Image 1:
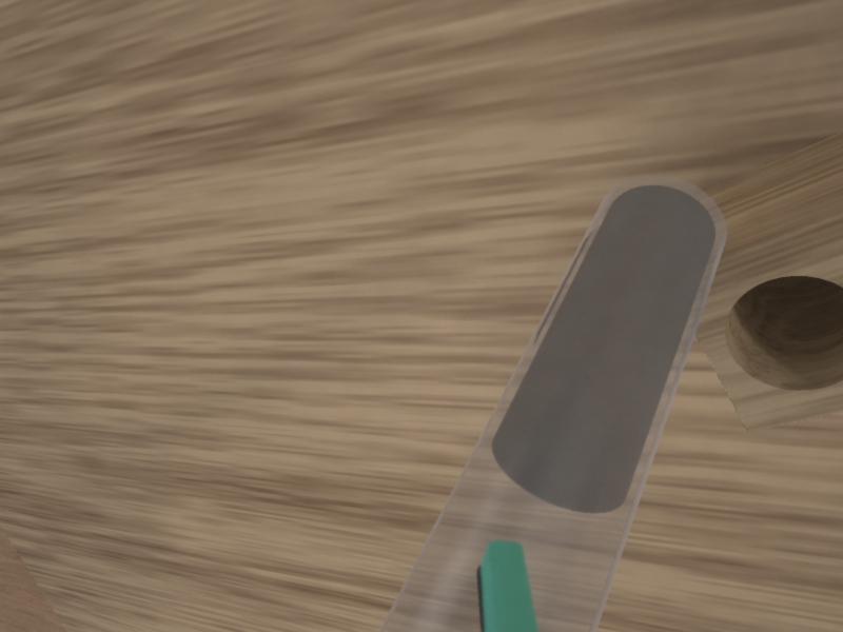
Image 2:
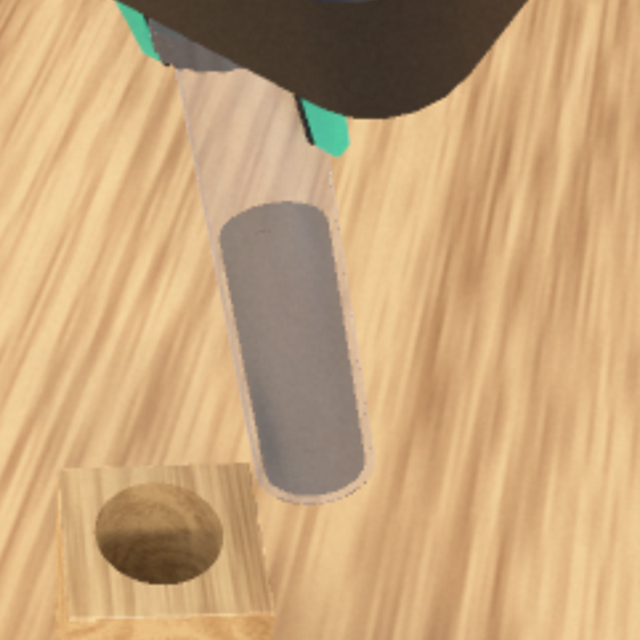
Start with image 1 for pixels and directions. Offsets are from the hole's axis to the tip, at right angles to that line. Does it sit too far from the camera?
No.
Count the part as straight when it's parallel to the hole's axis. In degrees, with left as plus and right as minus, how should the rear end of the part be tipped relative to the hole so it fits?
-4°
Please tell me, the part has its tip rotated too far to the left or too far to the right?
Too far to the right.
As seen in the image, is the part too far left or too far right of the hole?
Too far left
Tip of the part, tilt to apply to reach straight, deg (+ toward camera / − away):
-17°
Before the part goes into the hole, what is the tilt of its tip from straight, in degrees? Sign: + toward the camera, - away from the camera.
+17°
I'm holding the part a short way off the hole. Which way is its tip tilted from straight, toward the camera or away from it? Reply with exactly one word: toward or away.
toward
